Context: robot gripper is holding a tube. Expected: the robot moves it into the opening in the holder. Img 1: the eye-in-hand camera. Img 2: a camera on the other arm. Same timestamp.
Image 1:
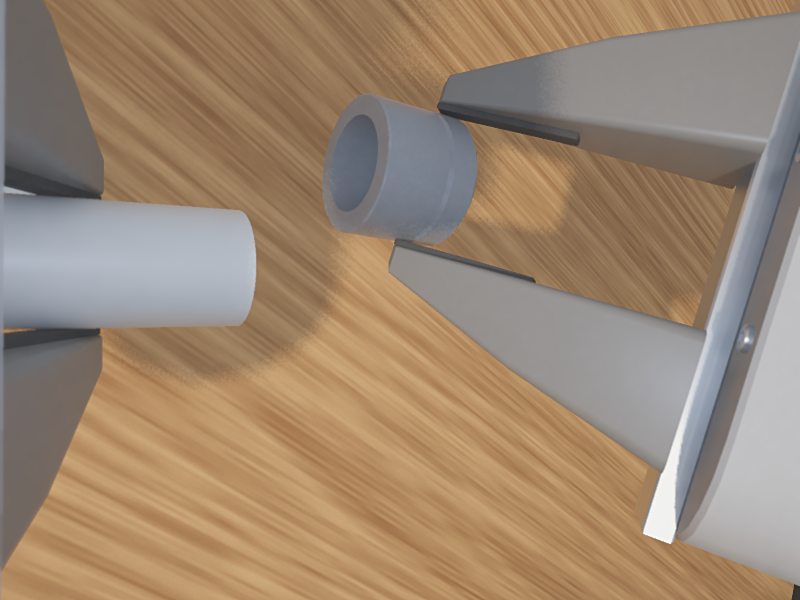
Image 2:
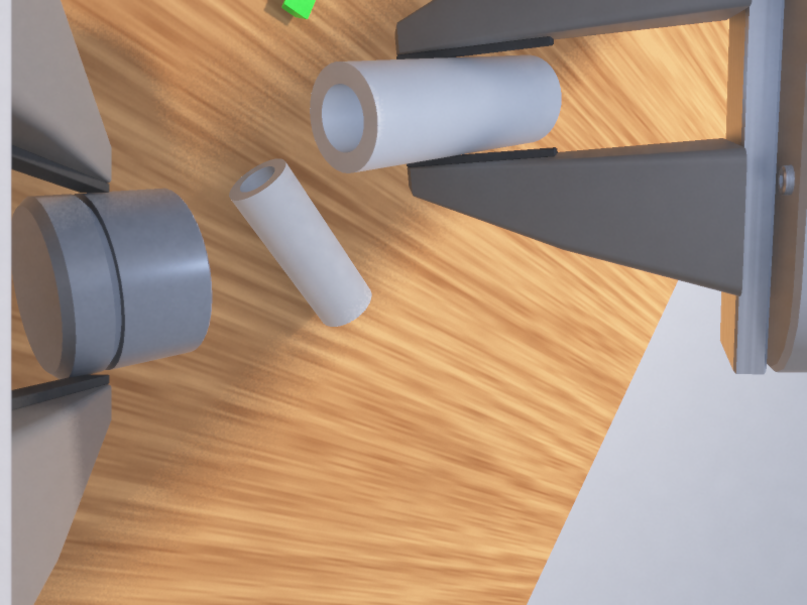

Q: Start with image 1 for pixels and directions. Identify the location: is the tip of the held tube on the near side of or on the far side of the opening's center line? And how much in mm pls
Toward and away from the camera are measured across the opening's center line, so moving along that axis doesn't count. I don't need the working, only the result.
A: near side, 19.4 mm

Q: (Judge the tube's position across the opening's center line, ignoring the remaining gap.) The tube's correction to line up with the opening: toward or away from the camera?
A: Away

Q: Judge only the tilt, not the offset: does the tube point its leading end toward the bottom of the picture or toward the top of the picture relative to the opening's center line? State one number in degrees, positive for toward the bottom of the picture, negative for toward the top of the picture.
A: -5

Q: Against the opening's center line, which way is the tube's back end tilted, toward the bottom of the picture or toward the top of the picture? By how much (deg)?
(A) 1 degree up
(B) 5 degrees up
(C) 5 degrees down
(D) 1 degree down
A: C

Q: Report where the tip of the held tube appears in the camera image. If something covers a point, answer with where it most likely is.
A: (236, 268)

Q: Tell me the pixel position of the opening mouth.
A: (352, 163)

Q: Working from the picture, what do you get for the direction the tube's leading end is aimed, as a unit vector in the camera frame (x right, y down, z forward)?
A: [0.85, 0.00, 0.52]

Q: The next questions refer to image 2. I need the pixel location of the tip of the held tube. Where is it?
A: (342, 118)

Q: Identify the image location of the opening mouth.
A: (174, 271)

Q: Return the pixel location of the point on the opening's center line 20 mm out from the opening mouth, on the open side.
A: (268, 258)

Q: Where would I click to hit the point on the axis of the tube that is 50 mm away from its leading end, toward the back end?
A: (508, 101)

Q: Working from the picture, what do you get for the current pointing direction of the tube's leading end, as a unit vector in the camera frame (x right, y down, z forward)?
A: [-0.73, 0.25, -0.64]

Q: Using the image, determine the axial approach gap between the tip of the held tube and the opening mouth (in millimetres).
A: 29.2 mm

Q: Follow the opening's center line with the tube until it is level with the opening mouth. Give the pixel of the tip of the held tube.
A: (197, 117)

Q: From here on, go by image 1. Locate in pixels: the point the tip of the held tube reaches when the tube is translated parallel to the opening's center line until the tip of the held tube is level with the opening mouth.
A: (377, 285)
